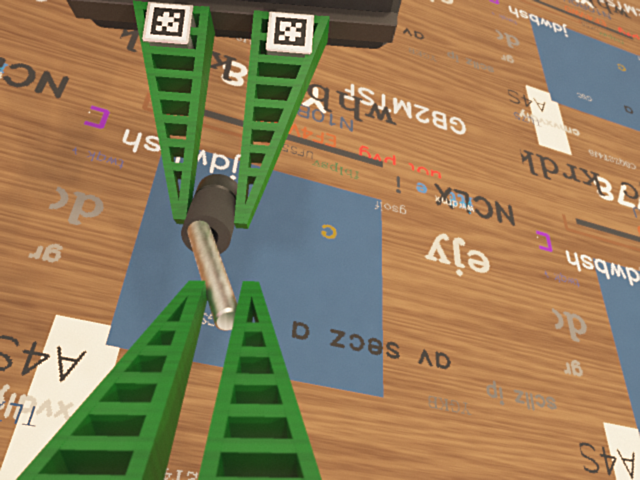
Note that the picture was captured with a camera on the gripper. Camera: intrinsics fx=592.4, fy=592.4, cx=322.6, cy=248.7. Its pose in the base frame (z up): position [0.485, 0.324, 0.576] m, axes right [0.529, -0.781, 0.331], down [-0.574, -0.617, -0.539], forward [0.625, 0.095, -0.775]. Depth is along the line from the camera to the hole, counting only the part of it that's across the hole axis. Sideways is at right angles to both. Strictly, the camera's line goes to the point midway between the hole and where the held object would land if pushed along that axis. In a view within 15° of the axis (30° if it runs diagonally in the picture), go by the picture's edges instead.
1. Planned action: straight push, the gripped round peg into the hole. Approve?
Not yet. Tilt the gripped round peg's tail end 18° to the left and 10° away from the viewer, pivoting on its leading end. Move the gripped round peg 3.0 mm to the right and 6.8 mm away from the viewer. Then push it straight in.
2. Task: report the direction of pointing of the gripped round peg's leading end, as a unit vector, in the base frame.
[0.62, 0.65, -0.45]
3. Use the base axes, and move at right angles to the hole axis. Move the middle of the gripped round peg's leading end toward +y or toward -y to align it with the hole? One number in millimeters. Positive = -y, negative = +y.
3.6
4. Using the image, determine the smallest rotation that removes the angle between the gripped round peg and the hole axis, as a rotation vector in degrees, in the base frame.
[-1, -11, -17]
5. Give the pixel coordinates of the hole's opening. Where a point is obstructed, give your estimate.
x=205, y=236
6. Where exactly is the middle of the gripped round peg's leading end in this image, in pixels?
x=198, y=229
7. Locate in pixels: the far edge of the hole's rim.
x=202, y=245
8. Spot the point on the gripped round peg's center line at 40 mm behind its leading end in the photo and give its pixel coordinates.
x=221, y=300
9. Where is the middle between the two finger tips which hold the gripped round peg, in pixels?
x=225, y=290
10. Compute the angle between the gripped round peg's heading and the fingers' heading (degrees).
20°
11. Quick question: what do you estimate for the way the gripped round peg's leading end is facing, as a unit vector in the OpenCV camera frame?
[-0.33, -0.51, 0.79]
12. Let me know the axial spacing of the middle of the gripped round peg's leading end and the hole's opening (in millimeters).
6.9 mm
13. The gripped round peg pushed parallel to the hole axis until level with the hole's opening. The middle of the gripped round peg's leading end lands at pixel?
x=202, y=218
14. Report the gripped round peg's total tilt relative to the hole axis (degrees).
20°
